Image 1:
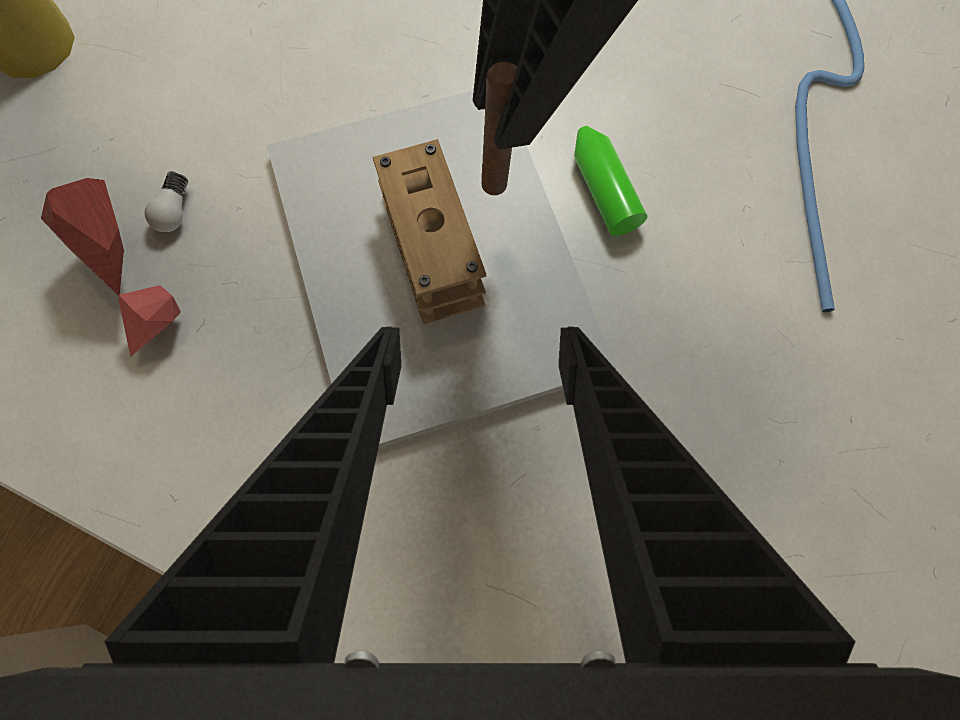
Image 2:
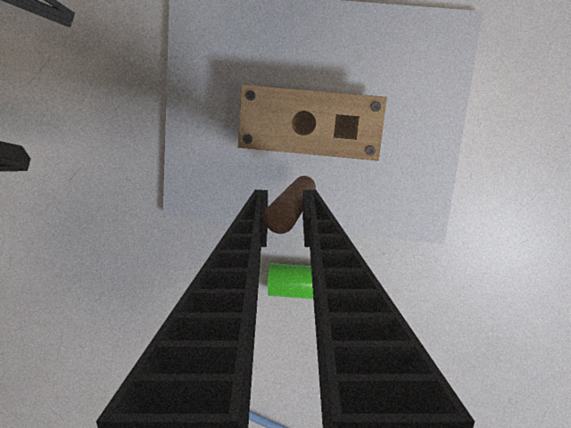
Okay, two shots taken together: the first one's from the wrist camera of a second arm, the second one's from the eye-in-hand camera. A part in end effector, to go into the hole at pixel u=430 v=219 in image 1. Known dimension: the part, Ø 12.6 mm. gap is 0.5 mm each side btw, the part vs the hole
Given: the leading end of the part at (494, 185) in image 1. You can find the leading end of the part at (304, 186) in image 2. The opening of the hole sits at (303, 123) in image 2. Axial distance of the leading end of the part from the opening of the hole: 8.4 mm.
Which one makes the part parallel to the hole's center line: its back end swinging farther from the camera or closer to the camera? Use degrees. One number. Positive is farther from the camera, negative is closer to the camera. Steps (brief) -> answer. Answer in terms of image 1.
If it were straight, the part would be seen about 32° from end-on
It's seen about 27° from end-on
Its back end leans 32 - 27 = 5° closer to the camera, so its leading end points farther from the camera
So: 5
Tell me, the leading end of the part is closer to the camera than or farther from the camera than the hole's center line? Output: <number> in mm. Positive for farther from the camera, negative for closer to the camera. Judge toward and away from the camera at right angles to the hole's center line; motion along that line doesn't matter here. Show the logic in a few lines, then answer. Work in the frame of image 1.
Leading end at (494, 185), hole at (430, 219)
Gap along the axis ≈ 8.4 mm
Pushed straight in, it lands at (493, 194)
Its miss has a component of 23.8 px farther from the camera
Scale that way ≈ 1.81 px/mm
Offset = 23.8 / 1.81 = 13.1 mm
So: 13.1
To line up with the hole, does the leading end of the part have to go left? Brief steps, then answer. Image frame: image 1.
Leading end at (494, 185), hole at (430, 219)
Gap along the axis ≈ 8.4 mm
Pushed straight in, it lands at (493, 194)
Its miss has a component of 63.4 px right
Scale that way ≈ 2.03 px/mm
Offset = 63.4 / 2.03 = 31.2 mm
So: Yes
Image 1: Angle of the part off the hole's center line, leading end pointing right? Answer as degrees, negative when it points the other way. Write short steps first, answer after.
Leading end at (494, 185)
50 mm back along its center line: (499, 127)
If it were straight, that would be at (497, 118)
The difference has a component of 1.3 px right
At about 2.44 px/mm, that's 1.3 / 2.44 = 0.5 mm
Its back end leans asin(0.5 / 50) = 1° that way, so its leading end points left
So: -1
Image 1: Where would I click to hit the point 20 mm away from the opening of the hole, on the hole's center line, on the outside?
(428, 198)
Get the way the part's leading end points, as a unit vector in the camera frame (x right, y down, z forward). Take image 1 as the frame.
[-0.02, 0.21, 0.98]
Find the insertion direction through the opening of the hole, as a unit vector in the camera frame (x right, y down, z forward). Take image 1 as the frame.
[-0.01, 0.29, 0.96]
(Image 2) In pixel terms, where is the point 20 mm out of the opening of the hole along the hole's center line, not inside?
(302, 124)
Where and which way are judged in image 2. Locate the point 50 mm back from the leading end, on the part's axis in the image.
(291, 202)
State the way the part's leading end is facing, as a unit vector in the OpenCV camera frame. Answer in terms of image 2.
[0.15, -0.20, 0.97]
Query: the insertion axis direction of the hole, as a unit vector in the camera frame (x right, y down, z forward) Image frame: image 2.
[0.07, -0.22, 0.97]
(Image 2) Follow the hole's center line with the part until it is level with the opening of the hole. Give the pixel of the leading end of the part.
(305, 184)
